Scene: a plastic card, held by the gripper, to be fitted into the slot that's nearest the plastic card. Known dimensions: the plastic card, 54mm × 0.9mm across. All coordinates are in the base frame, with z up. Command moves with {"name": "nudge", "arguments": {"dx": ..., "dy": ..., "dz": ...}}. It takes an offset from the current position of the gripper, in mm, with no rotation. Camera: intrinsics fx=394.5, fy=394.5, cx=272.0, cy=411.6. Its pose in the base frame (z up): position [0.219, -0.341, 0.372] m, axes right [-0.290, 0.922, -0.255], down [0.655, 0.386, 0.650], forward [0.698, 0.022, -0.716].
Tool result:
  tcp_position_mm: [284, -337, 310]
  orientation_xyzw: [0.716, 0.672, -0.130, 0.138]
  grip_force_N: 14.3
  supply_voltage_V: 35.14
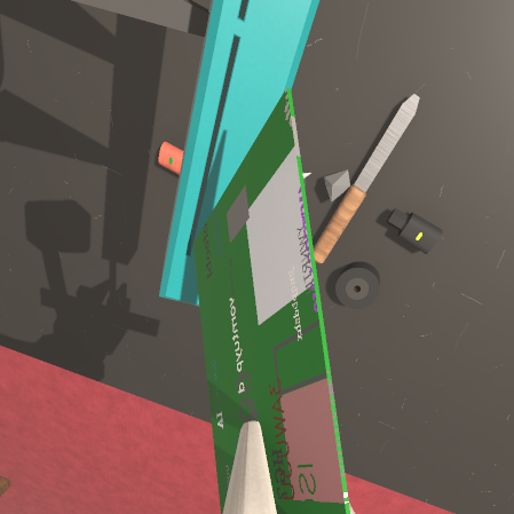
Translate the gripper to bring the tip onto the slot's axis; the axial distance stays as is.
{"name": "nudge", "arguments": {"dx": 3, "dy": -4, "dz": 2}}
